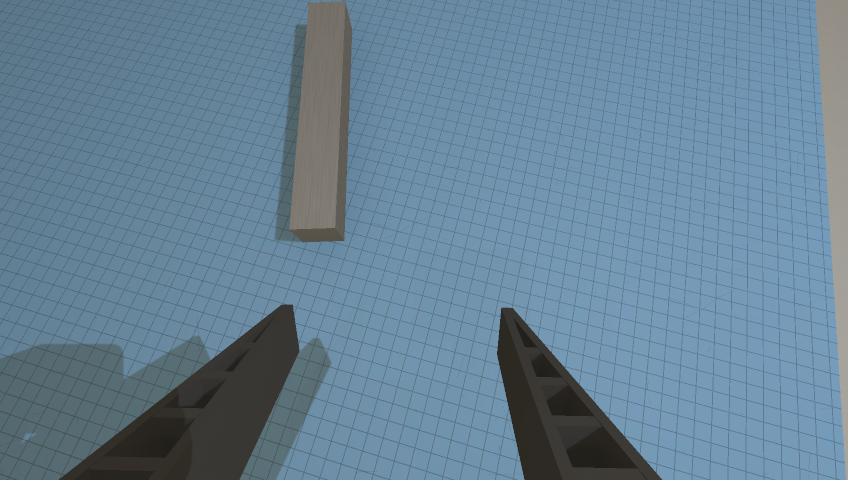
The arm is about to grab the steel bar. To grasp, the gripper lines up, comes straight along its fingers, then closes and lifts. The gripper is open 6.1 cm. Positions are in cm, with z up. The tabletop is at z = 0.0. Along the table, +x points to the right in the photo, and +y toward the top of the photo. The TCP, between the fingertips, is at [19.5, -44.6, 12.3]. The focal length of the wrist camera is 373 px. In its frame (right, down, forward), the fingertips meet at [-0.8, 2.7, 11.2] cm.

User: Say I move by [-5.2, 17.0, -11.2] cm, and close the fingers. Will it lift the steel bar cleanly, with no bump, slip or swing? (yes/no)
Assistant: yes

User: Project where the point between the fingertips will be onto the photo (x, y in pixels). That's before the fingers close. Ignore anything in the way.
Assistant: [343, 104]

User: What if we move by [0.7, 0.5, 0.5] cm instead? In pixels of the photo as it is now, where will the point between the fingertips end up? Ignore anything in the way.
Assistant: [420, 312]

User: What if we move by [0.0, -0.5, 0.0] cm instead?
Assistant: [396, 346]

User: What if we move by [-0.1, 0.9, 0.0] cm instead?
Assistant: [396, 299]
